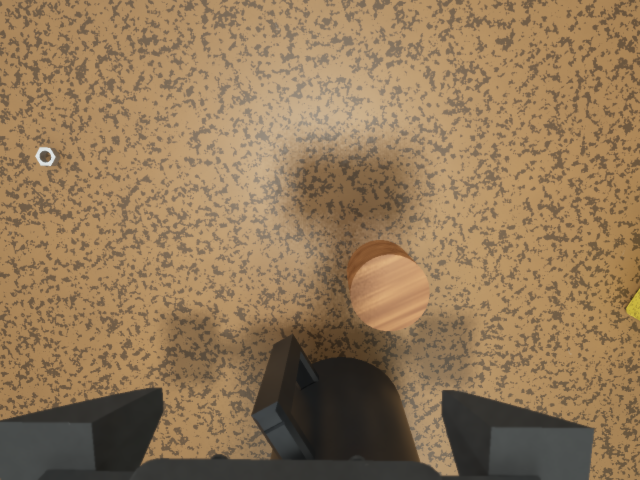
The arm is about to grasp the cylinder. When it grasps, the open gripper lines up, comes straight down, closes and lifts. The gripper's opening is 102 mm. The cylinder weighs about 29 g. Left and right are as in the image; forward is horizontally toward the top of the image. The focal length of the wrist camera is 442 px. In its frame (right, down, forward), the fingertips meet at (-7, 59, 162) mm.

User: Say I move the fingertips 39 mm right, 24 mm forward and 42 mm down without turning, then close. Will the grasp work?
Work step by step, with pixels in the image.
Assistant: Open fingertips: (280, 302) and (507, 303)
Their height above the table: 54 mm
Way in: clear.
Between the pads: nothing. They close 10 mm short of it.
Answer: No

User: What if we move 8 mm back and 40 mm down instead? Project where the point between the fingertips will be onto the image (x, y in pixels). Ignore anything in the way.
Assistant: (307, 372)

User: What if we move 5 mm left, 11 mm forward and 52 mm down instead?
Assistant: (298, 322)
